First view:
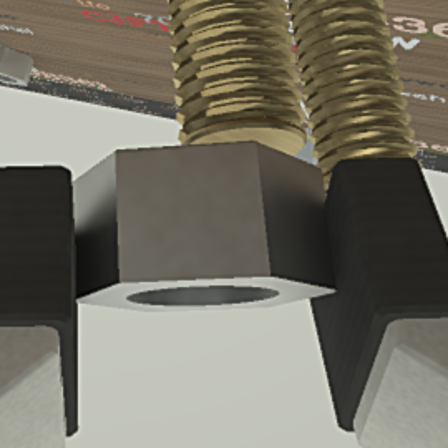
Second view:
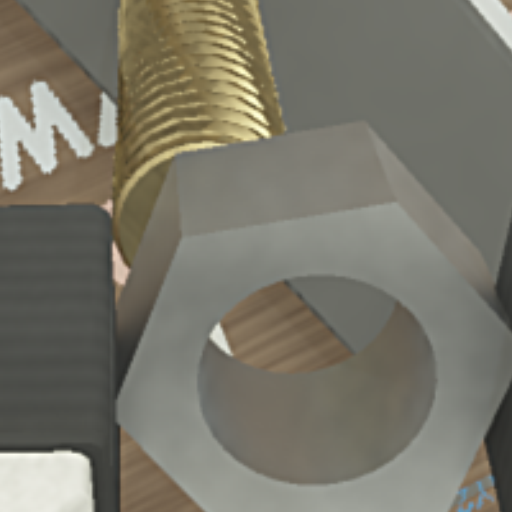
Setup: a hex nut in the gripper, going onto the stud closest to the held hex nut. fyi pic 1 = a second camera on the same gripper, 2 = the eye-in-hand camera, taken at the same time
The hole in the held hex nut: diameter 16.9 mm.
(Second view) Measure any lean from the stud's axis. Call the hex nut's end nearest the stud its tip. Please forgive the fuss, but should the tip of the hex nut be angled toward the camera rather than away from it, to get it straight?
Yes
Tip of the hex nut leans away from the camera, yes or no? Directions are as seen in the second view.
Yes
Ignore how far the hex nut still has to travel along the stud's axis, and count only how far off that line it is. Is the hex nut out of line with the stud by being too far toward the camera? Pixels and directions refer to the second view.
No
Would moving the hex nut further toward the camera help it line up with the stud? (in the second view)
Yes
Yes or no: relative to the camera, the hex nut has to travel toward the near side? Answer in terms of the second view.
Yes
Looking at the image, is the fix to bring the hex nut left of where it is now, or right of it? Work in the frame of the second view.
The fix is to bring it left.
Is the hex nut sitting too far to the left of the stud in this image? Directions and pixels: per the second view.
No
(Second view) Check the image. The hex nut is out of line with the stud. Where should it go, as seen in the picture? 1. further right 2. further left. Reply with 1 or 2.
2
